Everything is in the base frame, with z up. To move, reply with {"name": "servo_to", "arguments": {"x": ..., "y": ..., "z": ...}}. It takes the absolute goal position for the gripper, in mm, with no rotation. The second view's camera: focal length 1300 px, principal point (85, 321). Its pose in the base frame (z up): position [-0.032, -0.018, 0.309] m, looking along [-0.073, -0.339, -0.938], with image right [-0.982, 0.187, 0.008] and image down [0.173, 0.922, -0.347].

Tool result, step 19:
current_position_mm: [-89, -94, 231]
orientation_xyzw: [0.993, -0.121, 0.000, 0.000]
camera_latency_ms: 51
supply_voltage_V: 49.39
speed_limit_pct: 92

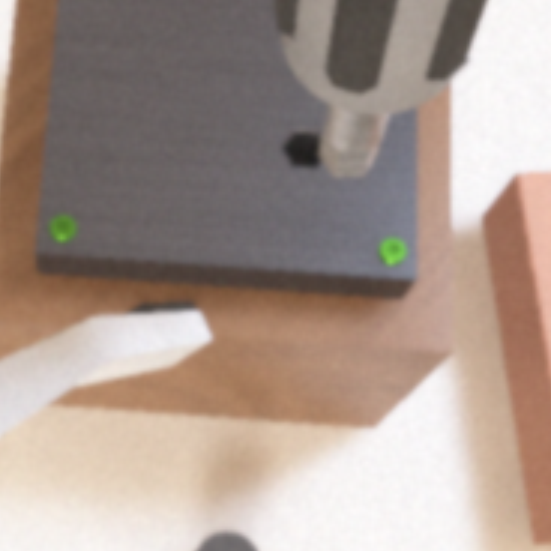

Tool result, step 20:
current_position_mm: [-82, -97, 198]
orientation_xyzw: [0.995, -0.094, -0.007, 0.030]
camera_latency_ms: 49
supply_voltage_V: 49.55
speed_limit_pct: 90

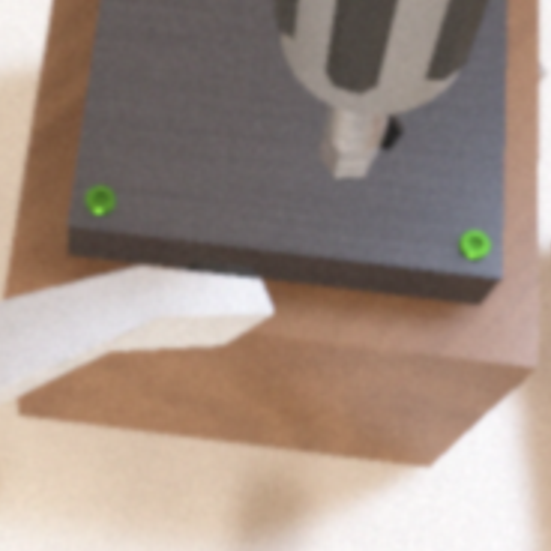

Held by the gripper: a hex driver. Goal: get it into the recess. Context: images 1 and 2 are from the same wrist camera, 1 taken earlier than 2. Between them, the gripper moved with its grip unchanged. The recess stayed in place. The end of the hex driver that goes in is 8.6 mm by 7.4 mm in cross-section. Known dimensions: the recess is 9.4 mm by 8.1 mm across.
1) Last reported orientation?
[0.995, -0.094, -0.007, 0.030]

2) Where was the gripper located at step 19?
[-89, -94, 231]
